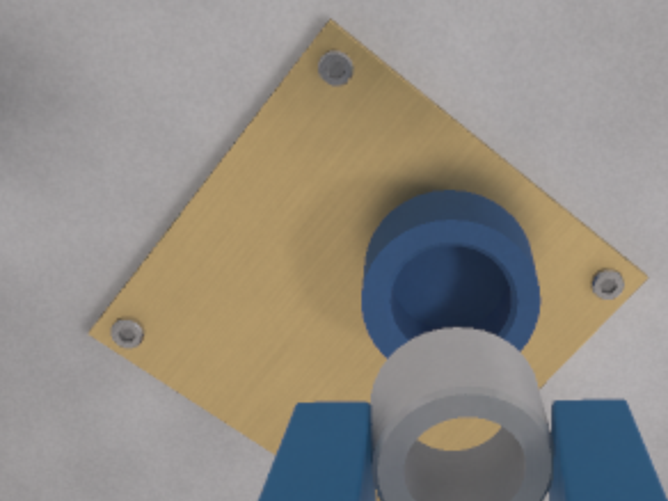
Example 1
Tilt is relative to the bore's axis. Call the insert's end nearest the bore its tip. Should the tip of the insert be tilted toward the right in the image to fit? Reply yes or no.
yes

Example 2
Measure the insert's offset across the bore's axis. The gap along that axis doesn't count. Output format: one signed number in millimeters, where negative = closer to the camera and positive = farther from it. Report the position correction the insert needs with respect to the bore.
17.3

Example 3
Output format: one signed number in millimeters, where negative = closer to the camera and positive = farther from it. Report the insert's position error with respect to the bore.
-17.3

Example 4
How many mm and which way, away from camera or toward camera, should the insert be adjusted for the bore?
17.3 mm away from the camera.
